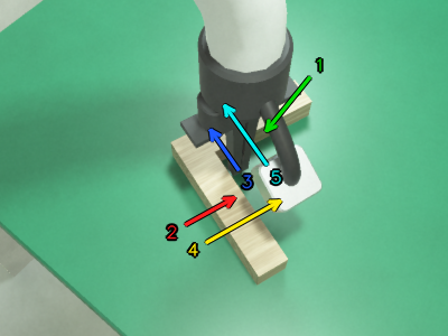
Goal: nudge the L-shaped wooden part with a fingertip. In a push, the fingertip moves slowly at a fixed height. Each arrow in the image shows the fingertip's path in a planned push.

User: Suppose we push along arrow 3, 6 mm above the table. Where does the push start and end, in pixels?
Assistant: From [238, 169] to [210, 130]

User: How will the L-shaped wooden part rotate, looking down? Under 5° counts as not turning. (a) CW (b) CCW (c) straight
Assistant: c
